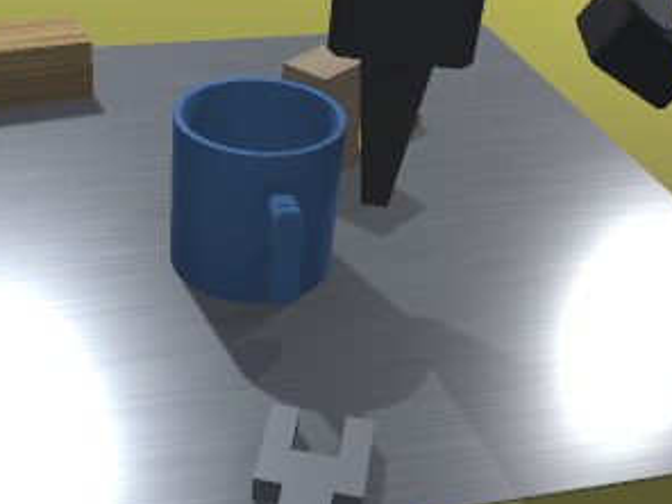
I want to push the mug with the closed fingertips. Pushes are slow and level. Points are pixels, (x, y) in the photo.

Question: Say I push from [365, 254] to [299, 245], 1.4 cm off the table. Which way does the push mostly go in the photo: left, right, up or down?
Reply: left

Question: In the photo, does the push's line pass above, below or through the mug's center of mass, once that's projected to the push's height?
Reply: Through it

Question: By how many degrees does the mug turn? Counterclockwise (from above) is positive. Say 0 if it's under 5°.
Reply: 0
